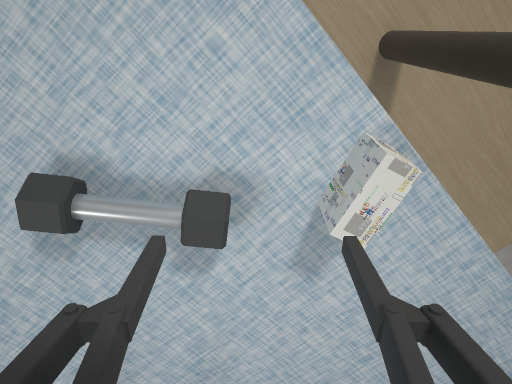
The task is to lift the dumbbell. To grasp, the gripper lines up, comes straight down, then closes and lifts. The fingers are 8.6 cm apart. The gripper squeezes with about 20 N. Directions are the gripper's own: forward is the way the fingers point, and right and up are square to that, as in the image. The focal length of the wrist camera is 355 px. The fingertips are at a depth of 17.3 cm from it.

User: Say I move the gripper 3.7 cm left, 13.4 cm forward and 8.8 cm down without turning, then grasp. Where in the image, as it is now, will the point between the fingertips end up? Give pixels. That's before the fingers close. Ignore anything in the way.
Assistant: (214, 244)

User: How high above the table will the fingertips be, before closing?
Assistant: 3.8 cm

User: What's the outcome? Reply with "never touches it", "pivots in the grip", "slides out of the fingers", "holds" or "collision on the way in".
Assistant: slides out of the fingers
